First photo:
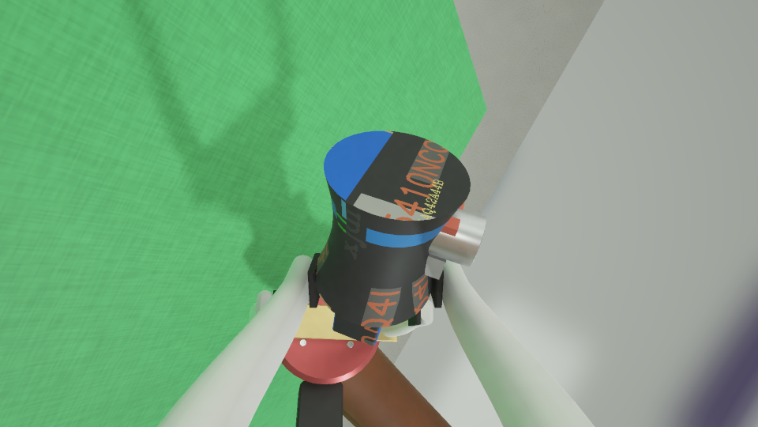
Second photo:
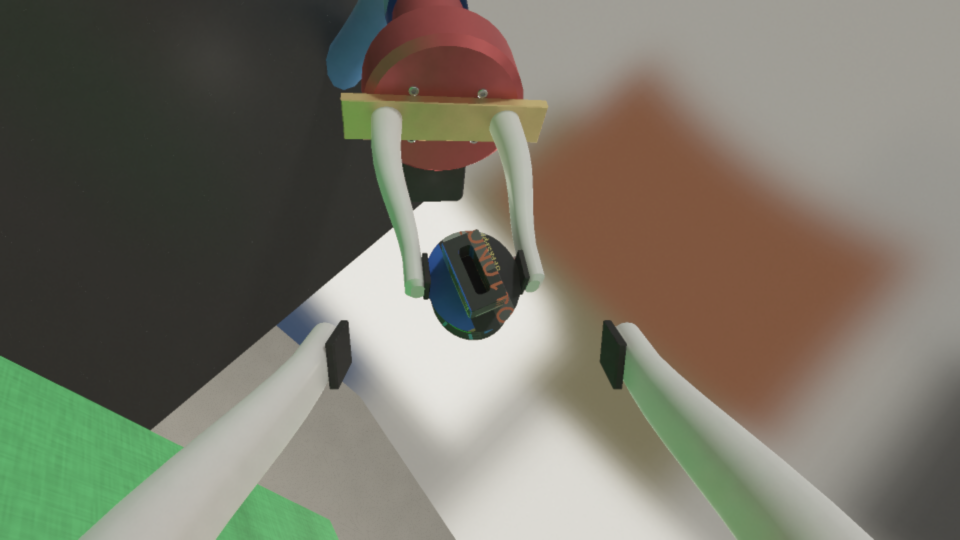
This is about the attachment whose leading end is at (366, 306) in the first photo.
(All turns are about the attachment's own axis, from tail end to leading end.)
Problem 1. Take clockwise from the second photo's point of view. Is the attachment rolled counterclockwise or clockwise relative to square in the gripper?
Counterclockwise
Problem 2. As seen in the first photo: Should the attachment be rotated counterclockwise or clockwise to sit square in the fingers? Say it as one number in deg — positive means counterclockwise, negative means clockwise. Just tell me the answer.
18
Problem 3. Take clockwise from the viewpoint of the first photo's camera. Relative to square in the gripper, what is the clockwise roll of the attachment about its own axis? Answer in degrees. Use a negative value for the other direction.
18
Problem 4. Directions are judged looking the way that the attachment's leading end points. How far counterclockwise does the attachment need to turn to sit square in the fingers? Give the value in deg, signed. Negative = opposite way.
18
